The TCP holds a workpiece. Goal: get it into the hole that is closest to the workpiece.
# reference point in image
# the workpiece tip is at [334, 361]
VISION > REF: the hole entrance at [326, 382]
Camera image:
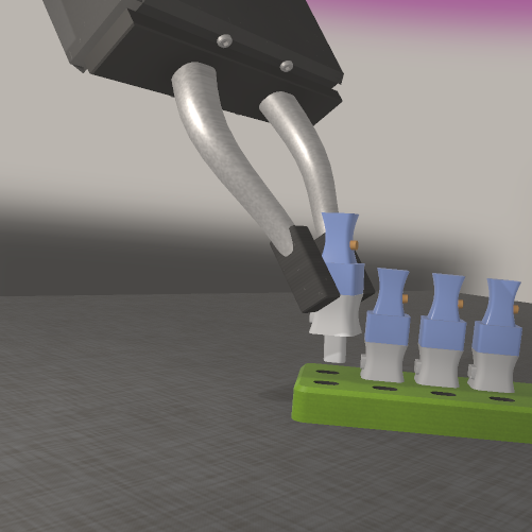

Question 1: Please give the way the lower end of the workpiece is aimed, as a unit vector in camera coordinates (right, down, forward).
[-0.04, 0.99, 0.12]
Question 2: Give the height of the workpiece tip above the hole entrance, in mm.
7.7
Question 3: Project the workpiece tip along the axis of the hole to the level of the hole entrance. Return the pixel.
[332, 383]
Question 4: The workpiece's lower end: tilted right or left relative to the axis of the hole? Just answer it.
Right
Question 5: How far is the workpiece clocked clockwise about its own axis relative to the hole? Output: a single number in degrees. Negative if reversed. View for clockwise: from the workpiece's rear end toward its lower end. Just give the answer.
20
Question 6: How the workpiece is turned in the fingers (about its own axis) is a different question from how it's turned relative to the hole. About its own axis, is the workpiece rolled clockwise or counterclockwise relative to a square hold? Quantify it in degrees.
12 degrees counterclockwise
